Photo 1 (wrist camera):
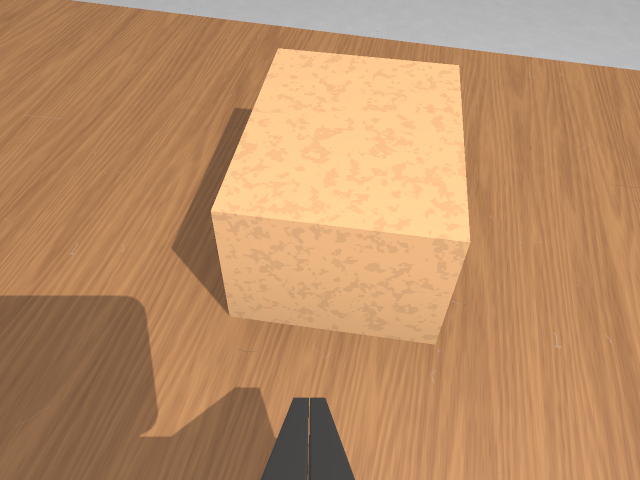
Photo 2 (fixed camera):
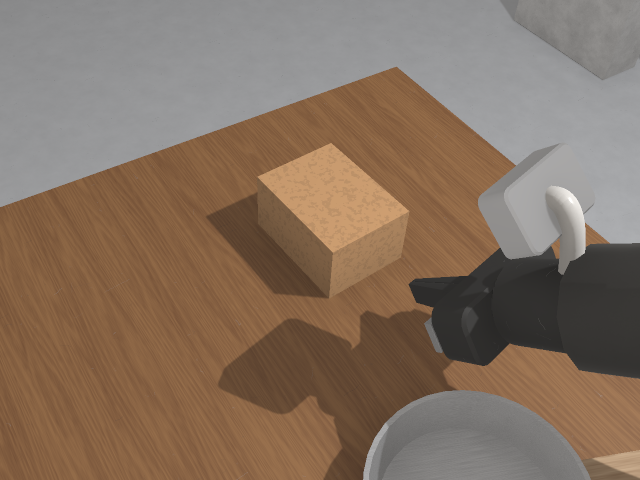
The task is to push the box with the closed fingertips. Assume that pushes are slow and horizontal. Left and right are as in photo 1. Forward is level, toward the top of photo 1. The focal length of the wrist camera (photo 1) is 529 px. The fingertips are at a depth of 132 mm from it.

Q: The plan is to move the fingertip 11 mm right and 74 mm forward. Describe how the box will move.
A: It slides along with almost no turn.

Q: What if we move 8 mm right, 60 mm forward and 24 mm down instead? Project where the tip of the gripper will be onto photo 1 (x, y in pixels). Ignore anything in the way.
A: (334, 291)
